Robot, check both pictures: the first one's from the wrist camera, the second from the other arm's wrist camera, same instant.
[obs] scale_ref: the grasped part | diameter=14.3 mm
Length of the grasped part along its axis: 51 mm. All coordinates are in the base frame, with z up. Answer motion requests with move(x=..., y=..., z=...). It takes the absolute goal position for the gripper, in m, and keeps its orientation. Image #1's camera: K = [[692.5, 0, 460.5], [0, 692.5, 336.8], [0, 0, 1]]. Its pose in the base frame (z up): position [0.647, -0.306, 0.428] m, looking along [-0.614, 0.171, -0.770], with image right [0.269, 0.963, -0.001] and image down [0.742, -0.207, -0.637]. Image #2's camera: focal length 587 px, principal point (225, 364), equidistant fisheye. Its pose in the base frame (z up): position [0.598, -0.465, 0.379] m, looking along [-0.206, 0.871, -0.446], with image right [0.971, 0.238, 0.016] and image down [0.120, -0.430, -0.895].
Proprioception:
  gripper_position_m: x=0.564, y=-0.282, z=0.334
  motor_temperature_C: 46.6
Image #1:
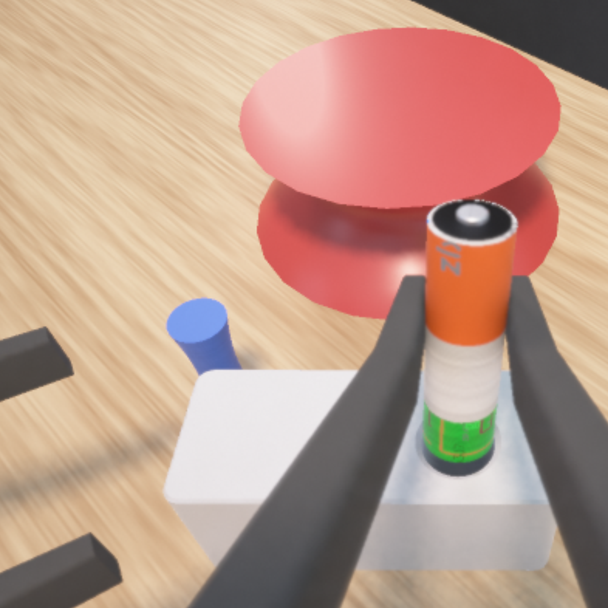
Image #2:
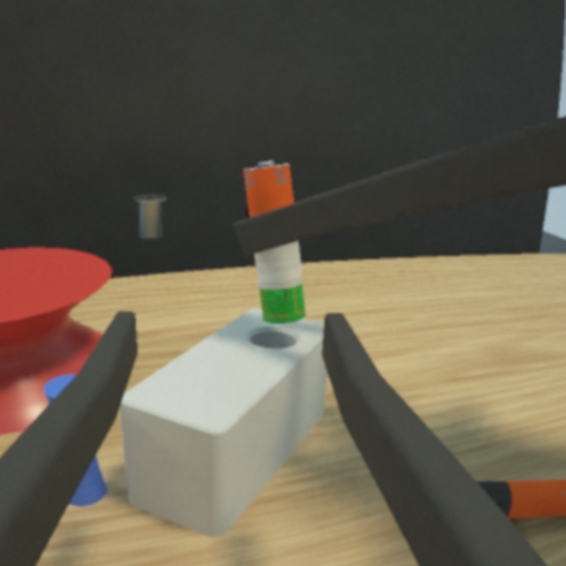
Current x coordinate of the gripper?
0.564 m
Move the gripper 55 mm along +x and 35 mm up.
move(x=0.619, y=-0.282, z=0.369)
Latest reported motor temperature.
46.6 C
